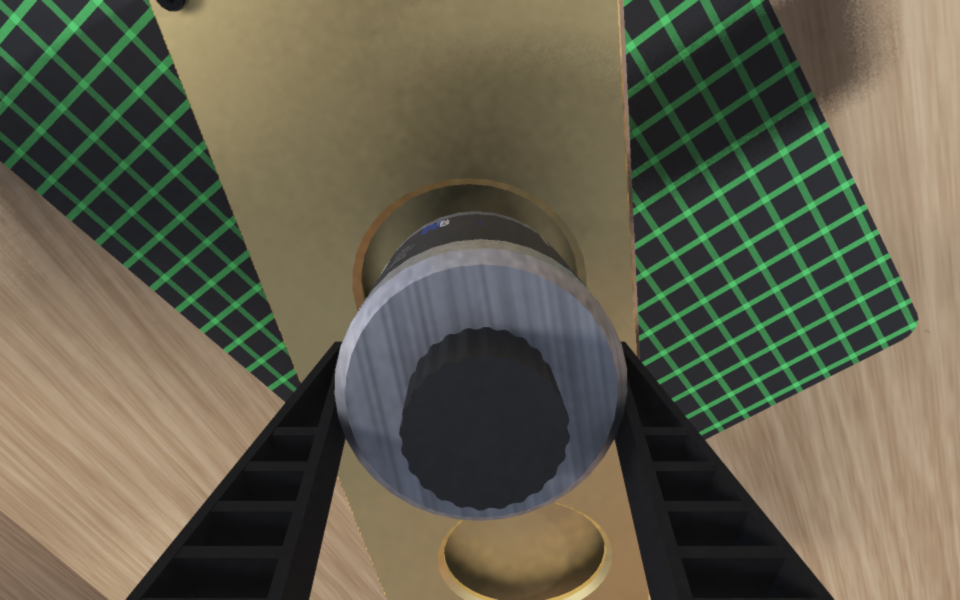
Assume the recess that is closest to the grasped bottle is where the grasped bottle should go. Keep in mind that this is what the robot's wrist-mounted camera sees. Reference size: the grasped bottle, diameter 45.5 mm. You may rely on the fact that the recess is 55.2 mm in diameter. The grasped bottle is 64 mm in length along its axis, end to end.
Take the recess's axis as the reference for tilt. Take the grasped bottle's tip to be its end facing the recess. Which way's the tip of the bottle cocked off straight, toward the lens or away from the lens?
Away
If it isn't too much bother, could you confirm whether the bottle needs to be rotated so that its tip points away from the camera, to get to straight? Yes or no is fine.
No
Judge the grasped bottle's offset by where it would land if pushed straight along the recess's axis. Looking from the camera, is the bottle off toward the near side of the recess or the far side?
Near side
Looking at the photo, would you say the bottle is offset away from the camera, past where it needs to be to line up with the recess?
No
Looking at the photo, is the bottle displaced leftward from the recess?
No
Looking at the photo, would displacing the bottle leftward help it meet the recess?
Yes
